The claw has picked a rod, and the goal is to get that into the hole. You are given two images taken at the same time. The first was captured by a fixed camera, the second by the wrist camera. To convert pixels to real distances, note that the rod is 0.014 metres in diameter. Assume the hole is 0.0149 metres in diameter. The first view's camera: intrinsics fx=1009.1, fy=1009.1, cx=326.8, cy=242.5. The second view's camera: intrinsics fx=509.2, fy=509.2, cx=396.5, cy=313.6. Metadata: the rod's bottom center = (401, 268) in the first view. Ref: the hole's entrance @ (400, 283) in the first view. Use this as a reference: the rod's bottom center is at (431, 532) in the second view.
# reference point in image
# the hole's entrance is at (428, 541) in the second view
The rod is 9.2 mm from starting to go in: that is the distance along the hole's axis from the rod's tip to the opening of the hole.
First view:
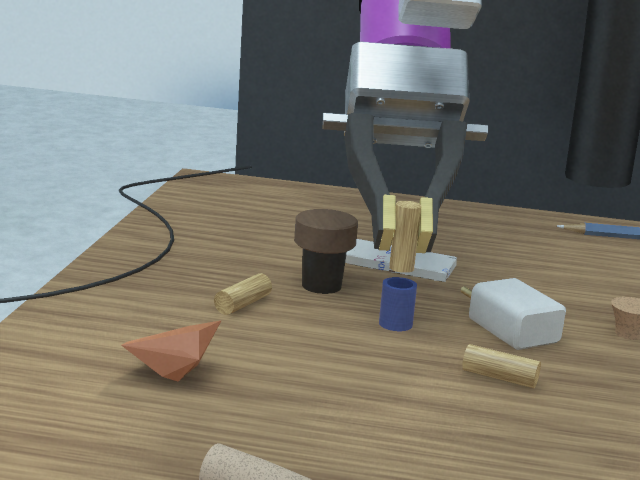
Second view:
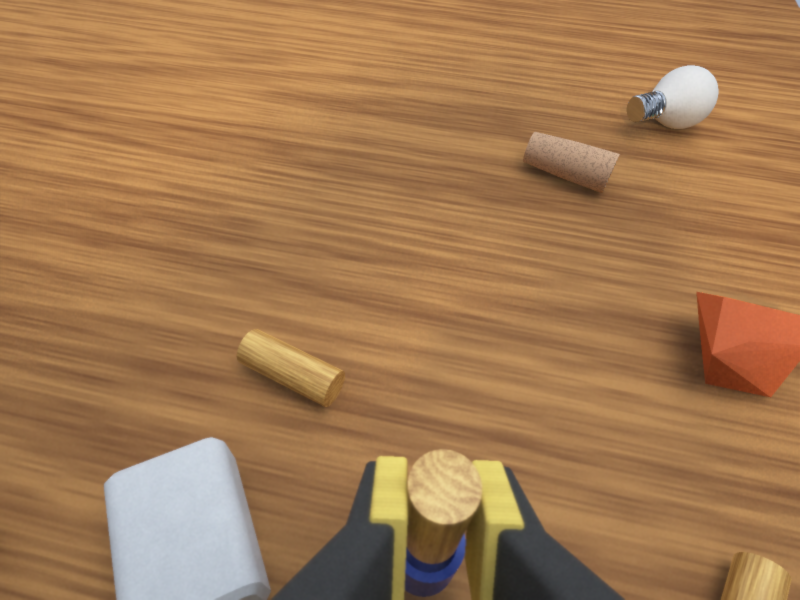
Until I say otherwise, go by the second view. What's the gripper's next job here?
It's lined up and straight, so slide it straight in.
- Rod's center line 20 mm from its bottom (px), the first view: (405, 234)
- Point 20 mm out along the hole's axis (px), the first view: (403, 250)
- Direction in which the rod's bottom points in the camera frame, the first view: [-0.08, 0.94, 0.33]
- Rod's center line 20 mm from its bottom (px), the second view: (437, 510)
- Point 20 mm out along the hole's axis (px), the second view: (434, 521)
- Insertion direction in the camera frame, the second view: [-0.02, 0.59, 0.81]
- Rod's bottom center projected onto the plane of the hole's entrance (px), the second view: (428, 541)
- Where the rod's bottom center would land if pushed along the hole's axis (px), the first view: (400, 283)
